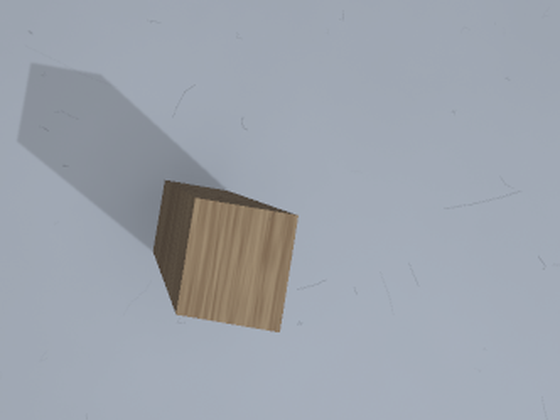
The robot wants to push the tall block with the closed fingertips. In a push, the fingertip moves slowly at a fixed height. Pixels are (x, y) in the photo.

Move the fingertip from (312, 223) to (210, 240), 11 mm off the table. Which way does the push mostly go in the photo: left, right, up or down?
left

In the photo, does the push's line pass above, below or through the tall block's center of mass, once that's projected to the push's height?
Below it

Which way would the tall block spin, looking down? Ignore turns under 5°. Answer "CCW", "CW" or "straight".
CW
